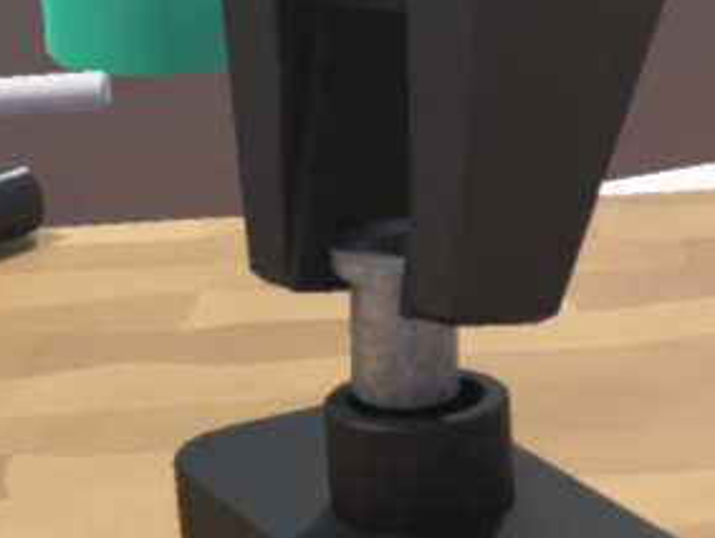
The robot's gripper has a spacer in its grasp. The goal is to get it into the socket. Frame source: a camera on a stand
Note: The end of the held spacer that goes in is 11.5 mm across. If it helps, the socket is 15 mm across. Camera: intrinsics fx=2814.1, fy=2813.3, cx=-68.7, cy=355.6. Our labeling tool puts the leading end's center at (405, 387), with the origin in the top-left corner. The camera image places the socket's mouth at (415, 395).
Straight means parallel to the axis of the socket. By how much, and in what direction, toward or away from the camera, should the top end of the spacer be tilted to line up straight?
4° away from the camera
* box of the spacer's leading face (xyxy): [351, 366, 458, 408]
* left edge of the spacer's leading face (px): (351, 387)
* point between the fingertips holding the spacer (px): (399, 303)
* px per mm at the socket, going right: 9.4
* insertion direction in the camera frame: [0.11, 0.94, 0.31]

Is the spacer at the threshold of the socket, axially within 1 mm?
yes
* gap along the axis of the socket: 0.7 mm
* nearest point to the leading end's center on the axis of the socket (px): (415, 390)
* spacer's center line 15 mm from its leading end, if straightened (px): (396, 254)
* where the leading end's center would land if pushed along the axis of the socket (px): (405, 392)
